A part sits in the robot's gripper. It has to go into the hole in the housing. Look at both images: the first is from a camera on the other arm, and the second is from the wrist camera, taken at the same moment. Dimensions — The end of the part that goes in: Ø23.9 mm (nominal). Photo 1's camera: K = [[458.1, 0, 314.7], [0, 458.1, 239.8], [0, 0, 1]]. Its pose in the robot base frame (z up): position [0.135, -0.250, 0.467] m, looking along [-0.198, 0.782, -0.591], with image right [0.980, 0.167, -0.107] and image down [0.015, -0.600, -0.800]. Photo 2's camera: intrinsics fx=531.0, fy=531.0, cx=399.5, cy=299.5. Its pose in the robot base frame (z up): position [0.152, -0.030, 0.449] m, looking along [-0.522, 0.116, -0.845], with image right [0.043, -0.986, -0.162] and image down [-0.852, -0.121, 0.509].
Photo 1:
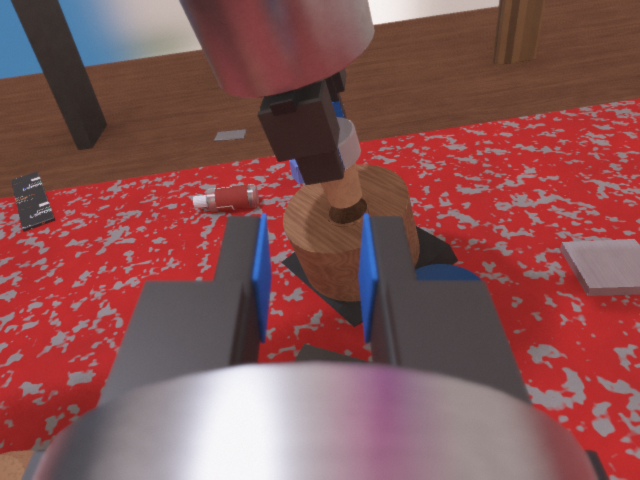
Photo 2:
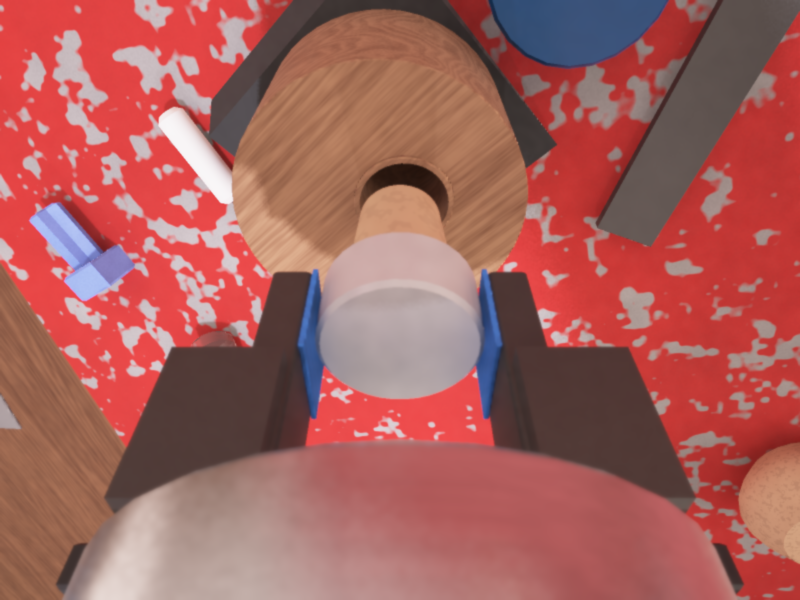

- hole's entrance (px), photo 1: [347, 209]
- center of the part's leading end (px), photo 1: [345, 196]
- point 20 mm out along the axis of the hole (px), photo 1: [339, 185]
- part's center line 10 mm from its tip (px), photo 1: [341, 184]
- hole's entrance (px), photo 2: [404, 204]
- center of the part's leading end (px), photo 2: [400, 220]
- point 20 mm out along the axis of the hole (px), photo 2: [404, 246]
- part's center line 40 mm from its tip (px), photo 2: [400, 327]
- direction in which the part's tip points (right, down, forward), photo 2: [0.00, -0.66, 0.75]
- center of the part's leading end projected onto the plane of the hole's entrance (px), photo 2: [400, 201]
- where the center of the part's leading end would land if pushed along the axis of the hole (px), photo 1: [349, 208]
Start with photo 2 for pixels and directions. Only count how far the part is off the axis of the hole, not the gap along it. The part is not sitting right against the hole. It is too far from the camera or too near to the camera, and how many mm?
Too near to the camera, by 0.9 mm.
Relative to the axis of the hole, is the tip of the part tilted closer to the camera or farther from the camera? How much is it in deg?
0°
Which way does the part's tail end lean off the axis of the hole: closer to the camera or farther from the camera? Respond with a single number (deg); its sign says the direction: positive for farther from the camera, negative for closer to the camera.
0
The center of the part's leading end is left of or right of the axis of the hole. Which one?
left
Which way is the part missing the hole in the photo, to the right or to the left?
It's missing it to the left.
